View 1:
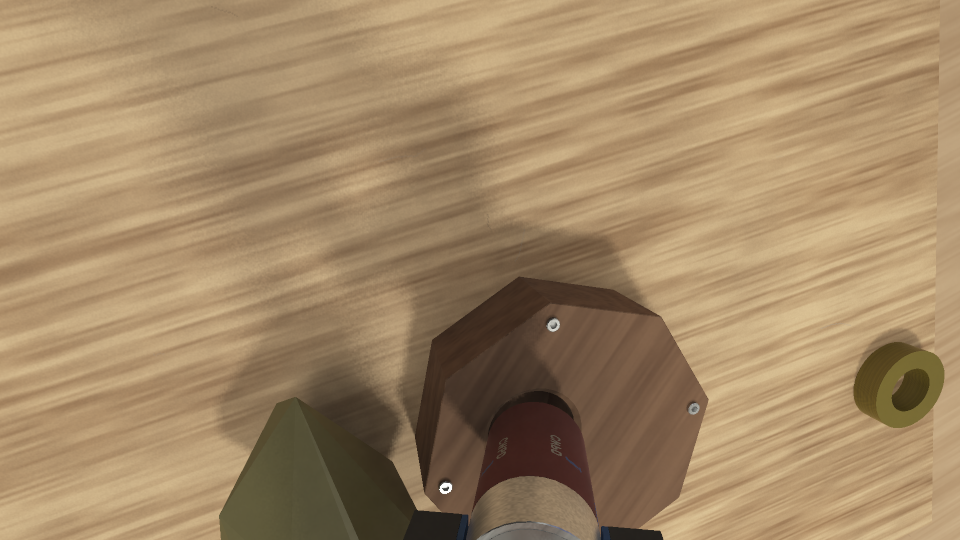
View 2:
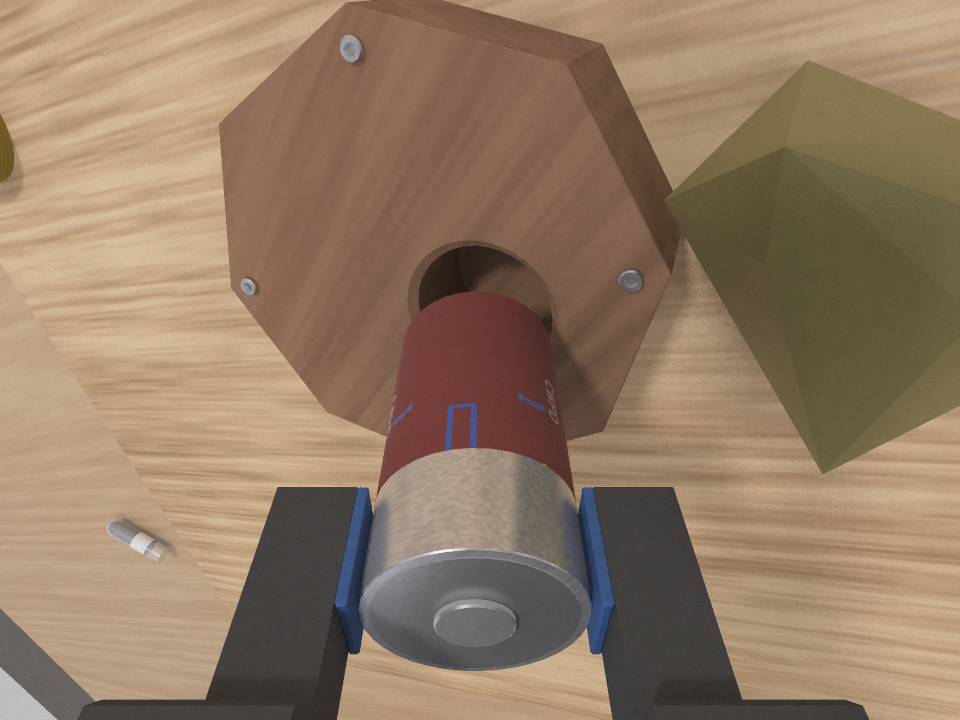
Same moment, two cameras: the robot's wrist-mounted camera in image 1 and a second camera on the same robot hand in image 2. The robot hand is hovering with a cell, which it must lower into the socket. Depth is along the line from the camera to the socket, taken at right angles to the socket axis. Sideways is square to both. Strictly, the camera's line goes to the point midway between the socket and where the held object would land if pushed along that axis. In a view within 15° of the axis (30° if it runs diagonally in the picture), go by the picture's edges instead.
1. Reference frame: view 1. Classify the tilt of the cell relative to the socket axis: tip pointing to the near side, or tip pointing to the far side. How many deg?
far side, 14°

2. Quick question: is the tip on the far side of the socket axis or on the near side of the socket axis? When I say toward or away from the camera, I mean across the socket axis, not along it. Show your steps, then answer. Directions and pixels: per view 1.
View 1: tip at (535, 447), socket at (533, 435)
View 2: tip at (476, 354), socket at (480, 316)
Let g be the gap along the axis, d the offset away from view 1's camera, and s the offset to the right in view 1
s ≈ -1.4 mm
In view 1 it looks 3.4 mm out along the axis: 0.61 g + 0.79 d = 3.4
In view 2 it looks 7.1 mm out along the axis: 0.57 g - 0.43 d + 0.7 s = 7.1
Solving: g = 11.0 mm, d = -4.2 mm
Final answer: near side

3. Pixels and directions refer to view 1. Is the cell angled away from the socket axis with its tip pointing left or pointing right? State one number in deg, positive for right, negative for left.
+15
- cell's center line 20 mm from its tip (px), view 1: (534, 481)
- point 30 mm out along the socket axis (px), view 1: (565, 490)
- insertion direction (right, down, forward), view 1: [-0.22, -0.23, 0.95]
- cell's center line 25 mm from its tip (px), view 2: (476, 435)
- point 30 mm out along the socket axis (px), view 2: (428, 387)
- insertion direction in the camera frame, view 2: [0.34, -0.52, 0.79]
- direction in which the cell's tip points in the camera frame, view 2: [0.00, -0.62, 0.79]
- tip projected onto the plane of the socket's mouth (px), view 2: (492, 330)
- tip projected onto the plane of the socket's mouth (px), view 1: (525, 429)
